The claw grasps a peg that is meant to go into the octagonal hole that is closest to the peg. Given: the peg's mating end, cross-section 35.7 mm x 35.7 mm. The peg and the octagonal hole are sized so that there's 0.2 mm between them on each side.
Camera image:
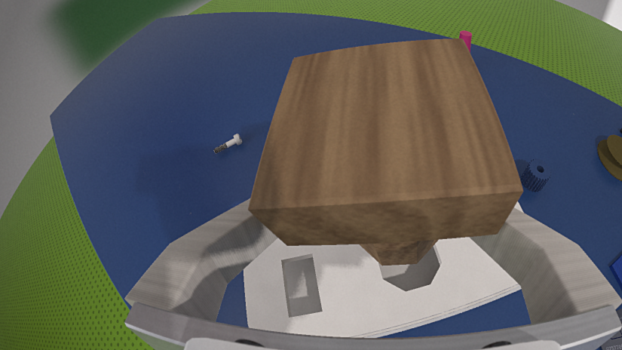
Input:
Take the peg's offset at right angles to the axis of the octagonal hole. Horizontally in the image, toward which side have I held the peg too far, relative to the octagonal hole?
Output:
The left.
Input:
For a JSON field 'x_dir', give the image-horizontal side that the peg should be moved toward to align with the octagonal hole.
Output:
right
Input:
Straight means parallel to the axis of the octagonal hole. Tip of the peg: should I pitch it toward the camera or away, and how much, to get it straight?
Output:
Toward, 2°
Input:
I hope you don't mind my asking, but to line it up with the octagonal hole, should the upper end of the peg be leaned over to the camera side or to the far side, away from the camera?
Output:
Far side
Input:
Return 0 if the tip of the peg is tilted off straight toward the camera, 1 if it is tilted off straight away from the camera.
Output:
1
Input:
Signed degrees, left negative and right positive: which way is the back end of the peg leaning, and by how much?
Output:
-5°
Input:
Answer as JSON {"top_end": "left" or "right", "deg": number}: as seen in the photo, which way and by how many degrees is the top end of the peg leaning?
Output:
{"top_end": "left", "deg": 5}
